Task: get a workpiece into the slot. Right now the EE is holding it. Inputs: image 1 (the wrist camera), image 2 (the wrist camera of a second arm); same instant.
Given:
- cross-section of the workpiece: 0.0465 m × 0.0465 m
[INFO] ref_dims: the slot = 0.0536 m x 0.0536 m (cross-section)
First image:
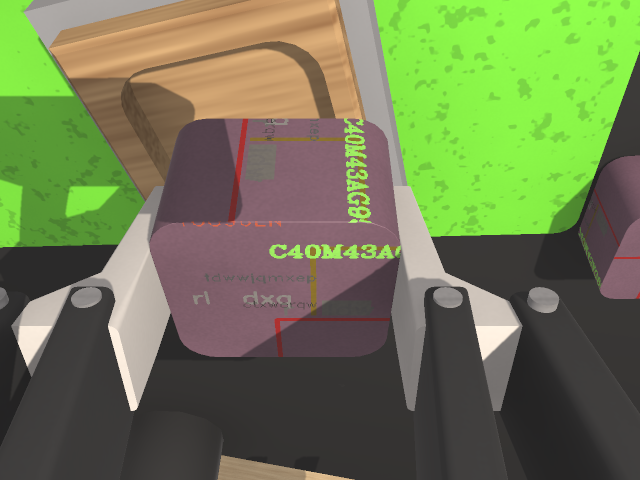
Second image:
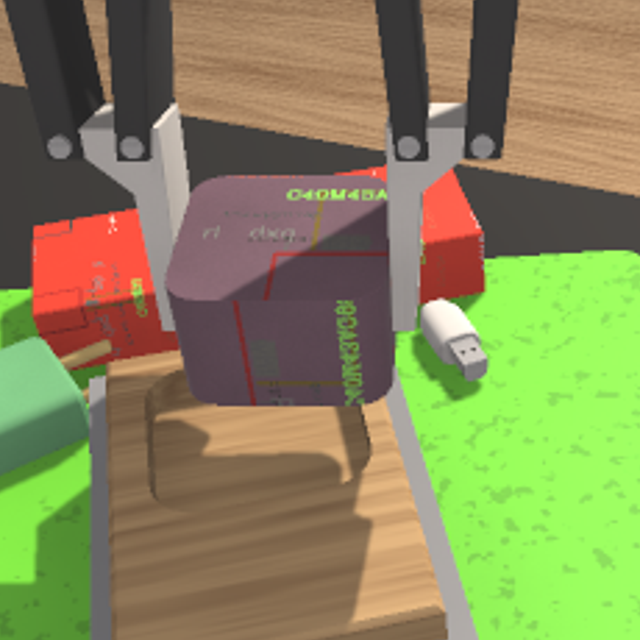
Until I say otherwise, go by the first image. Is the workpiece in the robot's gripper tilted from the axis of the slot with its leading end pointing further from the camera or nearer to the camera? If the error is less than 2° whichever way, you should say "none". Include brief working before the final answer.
Leading end at (285, 197)
20 mm back along its center line: (281, 262)
If it were straight, that would be at (278, 260)
The difference has a component of 1.3 px further from the camera
At about 3.03 px/mm, that's 1.3 / 3.03 = 0.4 mm
Its rear end leans asin(0.4 / 20) = 1° that way, so its leading end points nearer to the camera
So: none
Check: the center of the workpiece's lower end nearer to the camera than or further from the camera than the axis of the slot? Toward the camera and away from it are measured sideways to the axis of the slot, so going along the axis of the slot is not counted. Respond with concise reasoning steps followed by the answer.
The first image: leading end at (285, 197), slot at (241, 143)
The second image: leading end at (298, 338), slot at (255, 423)
Let g be the gap along the axis, d the offset away from the first image's camera, and s the offset to the right in the first image
s ≈ 13.0 mm
In the first image it looks 10.3 mm out along the axis: 0.62 g + 0.78 d - 0.05 s = 10.3
In the second image it looks 17.6 mm out along the axis: 0.75 g - 0.59 d - 0.3 s = 17.6
Solving: g = 24.4 mm, d = -5.4 mm
So: Nearer
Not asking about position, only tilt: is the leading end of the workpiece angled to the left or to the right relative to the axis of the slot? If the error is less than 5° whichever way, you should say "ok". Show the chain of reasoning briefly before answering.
Leading end at (285, 197)
20 mm back along its center line: (281, 262)
If it were straight, that would be at (278, 260)
The difference has a component of 3.3 px to the right
At about 4.63 px/mm, that's 3.3 / 4.63 = 0.7 mm
Its rear end leans asin(0.7 / 20) = 2° that way, so its leading end points to the left
So: ok
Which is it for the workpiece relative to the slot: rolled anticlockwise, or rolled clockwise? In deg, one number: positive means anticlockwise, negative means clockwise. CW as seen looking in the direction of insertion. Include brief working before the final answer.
Across its leading end, its midline runs from (188, 197) to (382, 197)
Matched to the slot, that would run from (195, 214) to (381, 180)
So it's rolled about 14° clockwise
So: -14
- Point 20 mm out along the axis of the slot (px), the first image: (231, 193)
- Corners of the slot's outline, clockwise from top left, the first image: (103, 78), (312, 31), (357, 198), (190, 225)
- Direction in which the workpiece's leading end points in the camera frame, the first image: [0.00, -0.75, 0.66]
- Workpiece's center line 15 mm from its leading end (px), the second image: (291, 287)
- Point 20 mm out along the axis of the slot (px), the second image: (241, 361)
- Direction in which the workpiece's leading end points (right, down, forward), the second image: [0.02, 0.70, 0.71]
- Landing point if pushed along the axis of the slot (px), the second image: (311, 414)
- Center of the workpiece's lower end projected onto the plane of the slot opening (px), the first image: (292, 136)
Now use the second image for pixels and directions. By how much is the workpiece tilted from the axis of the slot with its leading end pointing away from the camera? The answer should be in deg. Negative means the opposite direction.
2
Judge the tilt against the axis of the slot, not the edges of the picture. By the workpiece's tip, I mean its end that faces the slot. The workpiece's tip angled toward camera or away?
away
